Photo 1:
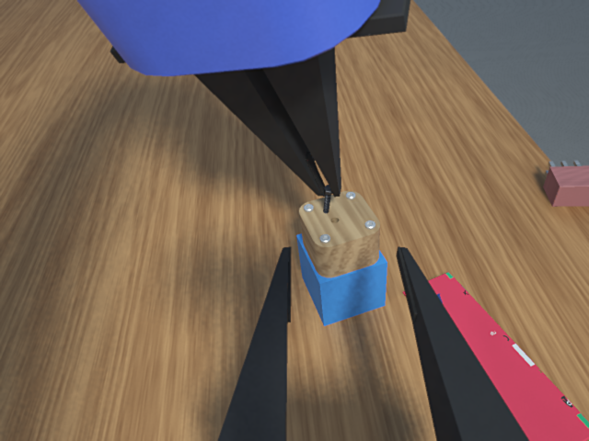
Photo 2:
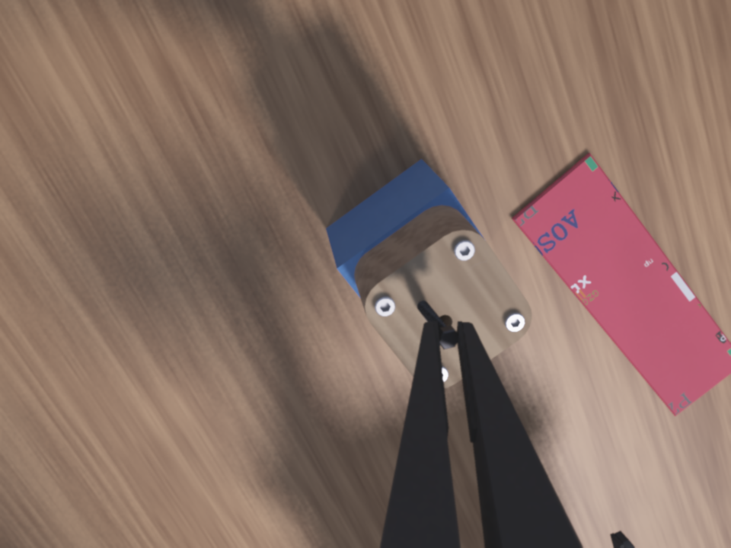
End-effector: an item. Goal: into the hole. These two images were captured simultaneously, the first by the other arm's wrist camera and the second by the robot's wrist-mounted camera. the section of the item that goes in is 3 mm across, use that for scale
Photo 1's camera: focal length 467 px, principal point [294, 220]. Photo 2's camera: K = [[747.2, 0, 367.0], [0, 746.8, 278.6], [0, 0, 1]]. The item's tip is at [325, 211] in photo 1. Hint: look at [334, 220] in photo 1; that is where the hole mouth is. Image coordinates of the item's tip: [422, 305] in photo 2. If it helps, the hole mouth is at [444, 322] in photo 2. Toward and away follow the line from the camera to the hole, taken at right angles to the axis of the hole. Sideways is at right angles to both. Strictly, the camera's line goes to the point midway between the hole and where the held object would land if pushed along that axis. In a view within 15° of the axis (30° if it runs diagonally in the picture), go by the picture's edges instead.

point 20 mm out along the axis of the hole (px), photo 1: [333, 188]
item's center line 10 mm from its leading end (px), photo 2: [437, 325]
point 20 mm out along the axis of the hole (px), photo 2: [465, 359]
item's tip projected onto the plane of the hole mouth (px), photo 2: [422, 304]
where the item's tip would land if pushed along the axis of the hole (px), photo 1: [326, 212]
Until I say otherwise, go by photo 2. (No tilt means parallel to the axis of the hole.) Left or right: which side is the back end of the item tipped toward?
Right
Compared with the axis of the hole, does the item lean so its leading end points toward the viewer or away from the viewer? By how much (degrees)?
9 degrees toward
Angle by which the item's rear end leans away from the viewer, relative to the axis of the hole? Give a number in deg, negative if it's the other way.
9
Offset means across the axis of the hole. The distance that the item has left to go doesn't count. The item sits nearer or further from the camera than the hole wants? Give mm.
Nearer, 7.1 mm.
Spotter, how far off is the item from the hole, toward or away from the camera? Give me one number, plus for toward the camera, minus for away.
+7.1 mm
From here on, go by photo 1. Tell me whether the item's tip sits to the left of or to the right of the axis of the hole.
left
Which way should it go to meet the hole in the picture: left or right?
Right
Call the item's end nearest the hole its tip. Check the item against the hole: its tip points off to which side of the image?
Left
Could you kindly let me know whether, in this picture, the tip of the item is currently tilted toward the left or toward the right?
The tip is tilted toward the left.
